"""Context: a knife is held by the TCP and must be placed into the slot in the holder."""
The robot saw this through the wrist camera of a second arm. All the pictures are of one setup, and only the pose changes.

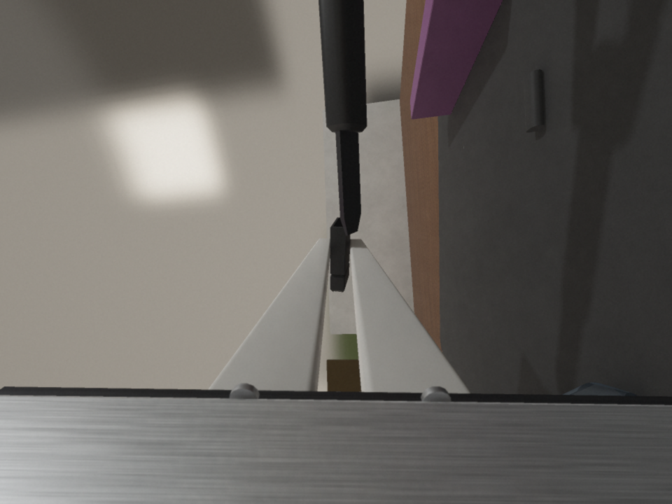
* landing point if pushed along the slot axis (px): (351, 238)

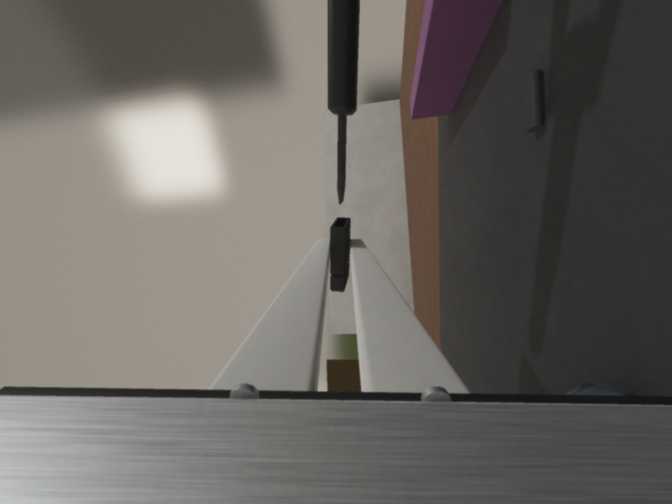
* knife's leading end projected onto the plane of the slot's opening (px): (341, 222)

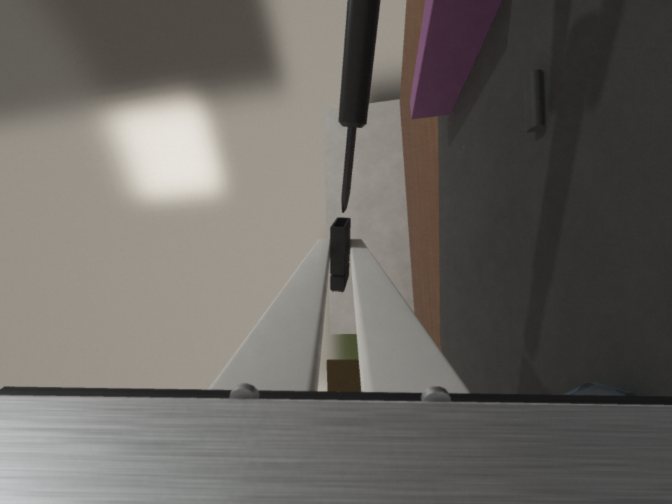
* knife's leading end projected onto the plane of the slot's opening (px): (344, 220)

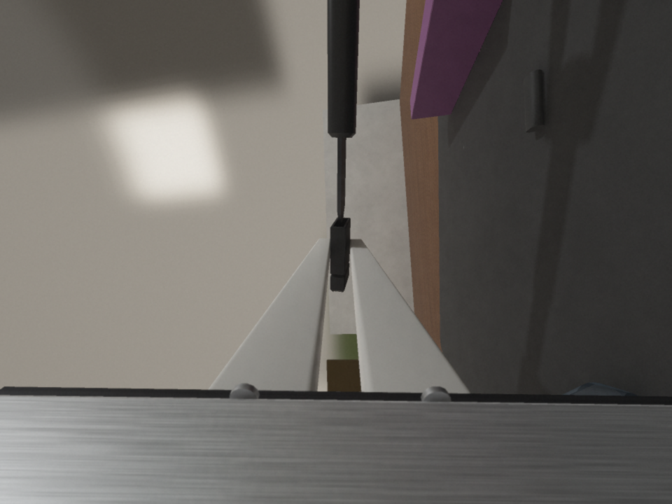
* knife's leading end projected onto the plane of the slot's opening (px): (341, 222)

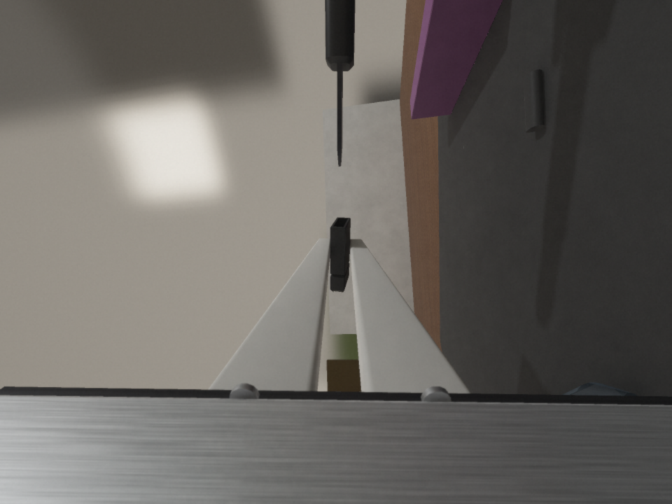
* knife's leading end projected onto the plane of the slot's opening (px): (339, 223)

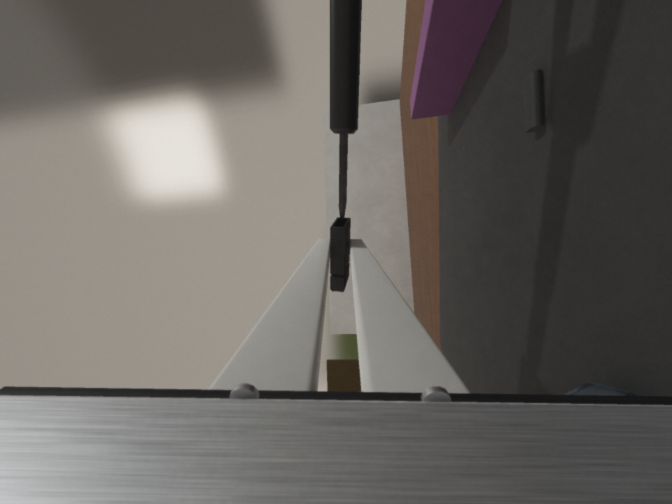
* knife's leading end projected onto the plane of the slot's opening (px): (342, 222)

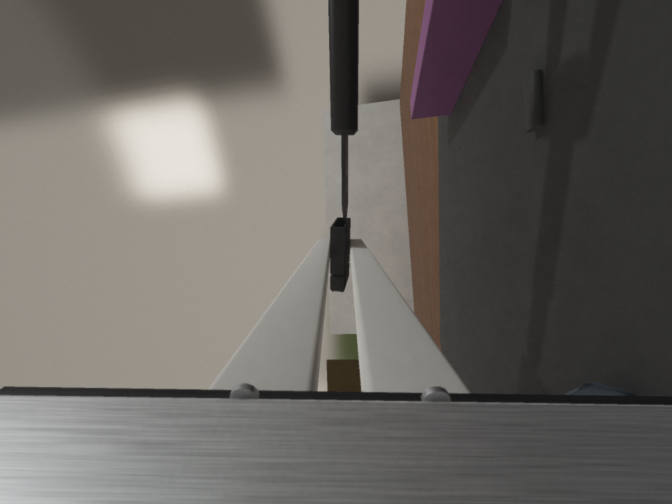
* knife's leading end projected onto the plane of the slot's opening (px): (345, 222)

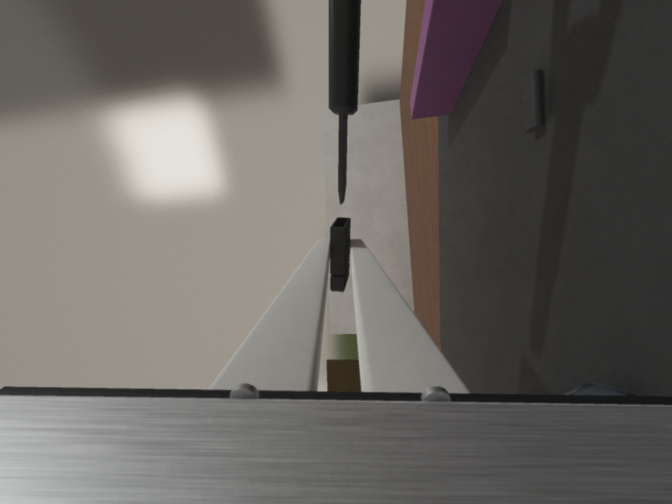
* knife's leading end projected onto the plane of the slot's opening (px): (341, 222)
